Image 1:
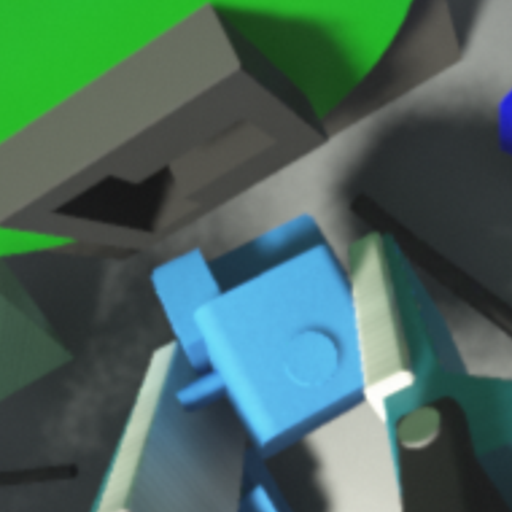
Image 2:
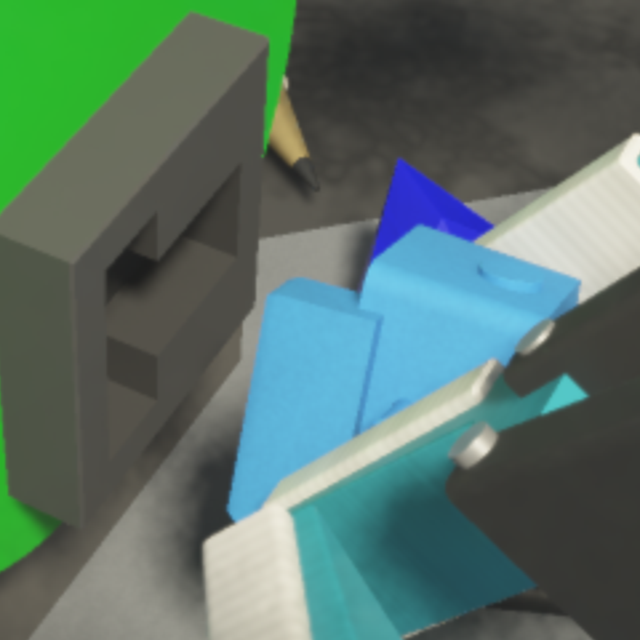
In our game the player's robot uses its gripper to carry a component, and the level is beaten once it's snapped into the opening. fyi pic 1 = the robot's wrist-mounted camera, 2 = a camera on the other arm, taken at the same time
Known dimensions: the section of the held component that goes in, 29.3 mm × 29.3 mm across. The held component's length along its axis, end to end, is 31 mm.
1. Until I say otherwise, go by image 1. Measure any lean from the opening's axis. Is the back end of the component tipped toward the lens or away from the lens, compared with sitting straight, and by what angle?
Toward the lens, 4.2°
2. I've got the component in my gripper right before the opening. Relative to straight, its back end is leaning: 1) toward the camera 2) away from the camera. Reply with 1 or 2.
1
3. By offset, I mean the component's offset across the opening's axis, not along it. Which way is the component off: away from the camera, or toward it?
away
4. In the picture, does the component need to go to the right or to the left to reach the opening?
It needs to go to the left.
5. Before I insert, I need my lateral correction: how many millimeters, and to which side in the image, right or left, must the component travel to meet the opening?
2.6 mm, left
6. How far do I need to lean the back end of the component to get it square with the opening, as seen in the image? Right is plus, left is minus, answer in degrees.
-3.9°
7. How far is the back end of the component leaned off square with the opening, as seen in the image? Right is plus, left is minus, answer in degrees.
3.9°
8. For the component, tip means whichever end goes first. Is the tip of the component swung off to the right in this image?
No.
